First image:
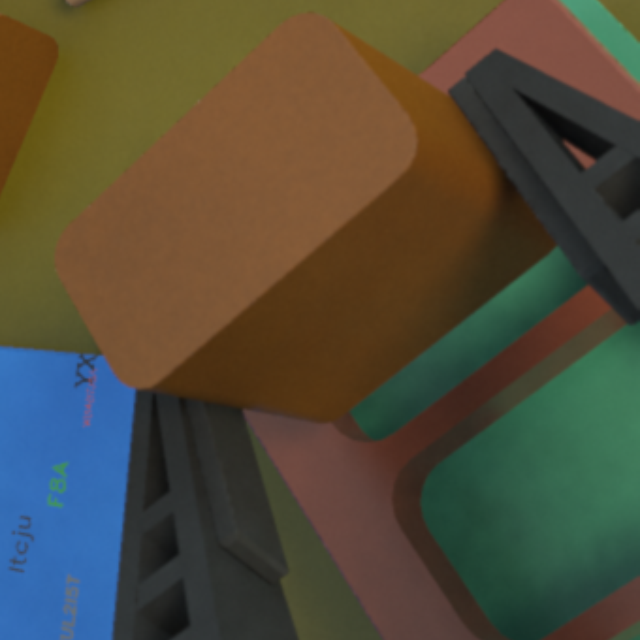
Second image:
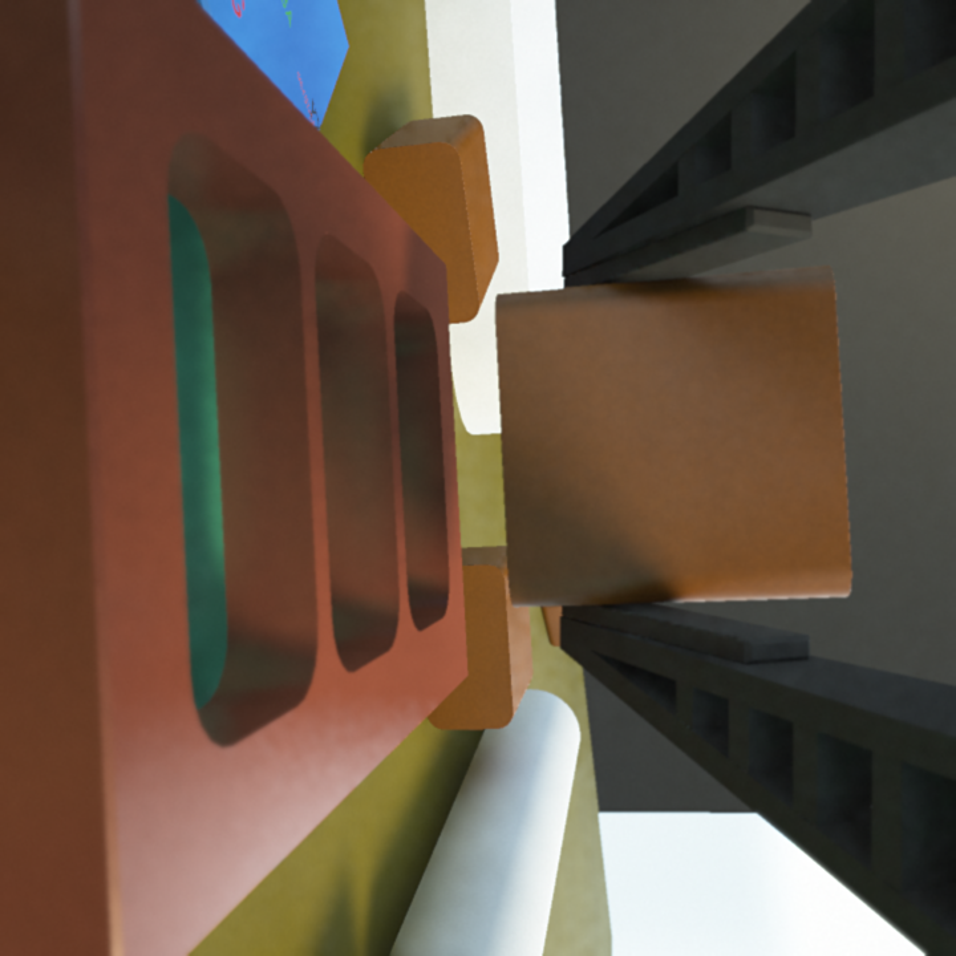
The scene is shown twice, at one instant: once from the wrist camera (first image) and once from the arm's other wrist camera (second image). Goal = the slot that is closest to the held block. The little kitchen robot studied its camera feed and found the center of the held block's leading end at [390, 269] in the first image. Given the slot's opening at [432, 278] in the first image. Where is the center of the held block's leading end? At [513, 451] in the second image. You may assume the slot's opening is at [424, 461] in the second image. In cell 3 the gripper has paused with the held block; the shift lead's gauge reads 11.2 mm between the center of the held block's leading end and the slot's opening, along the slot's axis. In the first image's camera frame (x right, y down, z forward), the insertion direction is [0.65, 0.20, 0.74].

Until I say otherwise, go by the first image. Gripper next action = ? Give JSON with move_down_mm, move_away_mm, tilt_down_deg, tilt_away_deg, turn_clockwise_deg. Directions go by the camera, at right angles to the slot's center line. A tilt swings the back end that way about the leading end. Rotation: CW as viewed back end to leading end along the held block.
{"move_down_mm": -0.8, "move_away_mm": 0.3, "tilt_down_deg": 0, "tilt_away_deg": 0, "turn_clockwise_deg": 0}
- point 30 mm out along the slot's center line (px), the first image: [309, 230]
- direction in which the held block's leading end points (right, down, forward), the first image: [0.65, 0.20, 0.73]
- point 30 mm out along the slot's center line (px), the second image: [672, 446]
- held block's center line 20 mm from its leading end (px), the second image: [682, 442]
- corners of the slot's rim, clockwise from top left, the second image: [391, 280], [435, 315], [451, 613], [409, 638]
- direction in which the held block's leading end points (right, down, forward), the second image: [-0.98, 0.05, 0.17]
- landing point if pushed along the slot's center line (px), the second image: [422, 457]
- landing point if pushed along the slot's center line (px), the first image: [432, 285]
